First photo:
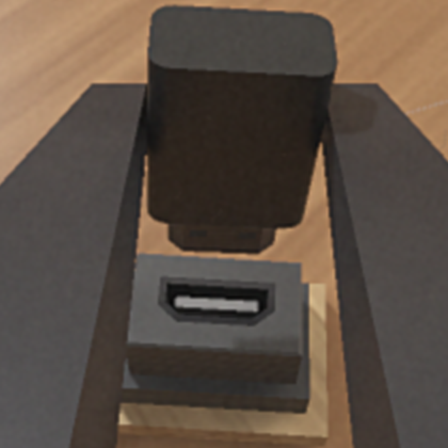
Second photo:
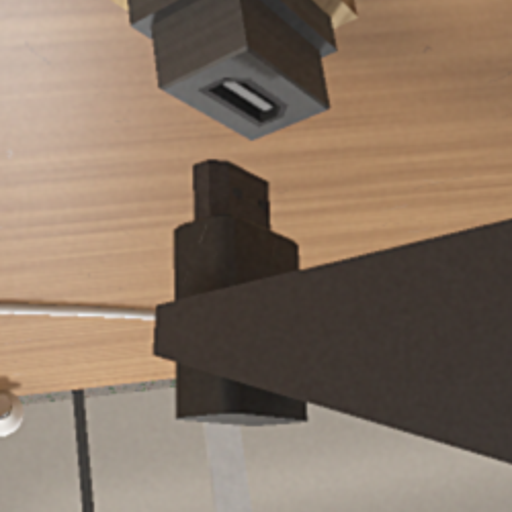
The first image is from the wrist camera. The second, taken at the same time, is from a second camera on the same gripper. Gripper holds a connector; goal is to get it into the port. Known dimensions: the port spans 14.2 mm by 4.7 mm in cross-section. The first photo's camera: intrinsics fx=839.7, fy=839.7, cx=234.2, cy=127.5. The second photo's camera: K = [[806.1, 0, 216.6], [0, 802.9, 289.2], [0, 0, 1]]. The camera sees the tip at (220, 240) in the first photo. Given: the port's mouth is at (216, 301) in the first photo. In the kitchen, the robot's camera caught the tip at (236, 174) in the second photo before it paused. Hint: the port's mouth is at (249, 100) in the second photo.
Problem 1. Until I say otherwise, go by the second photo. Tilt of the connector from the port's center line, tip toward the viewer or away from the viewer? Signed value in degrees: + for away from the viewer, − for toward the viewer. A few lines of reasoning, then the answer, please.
If it were straight, the connector would be seen about 67° from end-on
It's seen about 68° from end-on
Its tail end leans 68 - 67 = 1° away from the viewer, so its tip points toward the viewer
=> -1
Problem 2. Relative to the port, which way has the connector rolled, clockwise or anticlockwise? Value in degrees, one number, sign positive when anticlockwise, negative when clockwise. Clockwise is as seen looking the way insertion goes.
3
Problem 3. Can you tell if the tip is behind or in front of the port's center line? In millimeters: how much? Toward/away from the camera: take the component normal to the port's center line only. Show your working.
The second photo: tip at (236, 174), port at (249, 100)
The first photo: tip at (220, 240), port at (216, 301)
Let g be the gap along the axis, d the offset away from the second photo's camera, and s the offset to the right in the second photo
s ≈ -3.4 mm
In the second photo it looks 9.6 mm out along the axis: 0.88 g + 0.47 d + 0.01 s = 9.6
In the first photo it looks 0.3 mm across the axis (right is positive): -0.86 d - 0.51 s = 0.3
Solving: g = 10.1 mm, d = 1.7 mm
=> 1.7 mm behind
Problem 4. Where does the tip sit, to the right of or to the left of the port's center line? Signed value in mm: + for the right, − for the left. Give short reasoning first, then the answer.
Tip at (236, 174), port at (249, 100)
Gap along the axis ≈ 10.0 mm
Pushed straight in, it lands at (226, 110)
Its miss has a component of 23.8 px to the left
Scale that way ≈ 7.03 px/mm
Offset = 23.8 / 7.03 = 3.4 mm
=> -3.4
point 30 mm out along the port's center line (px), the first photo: (220, 176)
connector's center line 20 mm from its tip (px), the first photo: (232, 136)
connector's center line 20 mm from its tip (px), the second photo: (240, 312)
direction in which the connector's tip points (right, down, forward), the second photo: [-0.02, -0.97, 0.24]
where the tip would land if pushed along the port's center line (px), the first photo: (219, 277)
